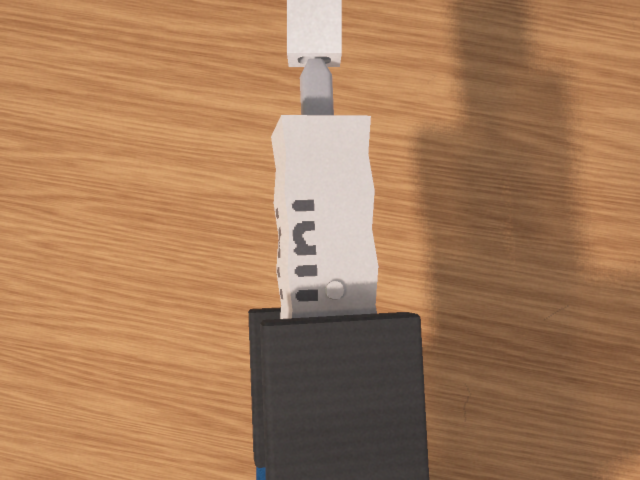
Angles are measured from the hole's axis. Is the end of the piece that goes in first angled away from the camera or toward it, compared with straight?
away

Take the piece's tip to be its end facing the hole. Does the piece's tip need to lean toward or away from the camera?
It needs to lean toward the camera.

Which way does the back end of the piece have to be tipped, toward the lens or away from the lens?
Away from the lens

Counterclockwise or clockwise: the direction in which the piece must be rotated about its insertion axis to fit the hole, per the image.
counterclockwise

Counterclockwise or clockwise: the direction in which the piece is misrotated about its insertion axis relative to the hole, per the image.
clockwise

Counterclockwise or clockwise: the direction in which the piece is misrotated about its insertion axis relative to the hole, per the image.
clockwise

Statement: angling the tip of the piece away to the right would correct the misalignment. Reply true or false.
true
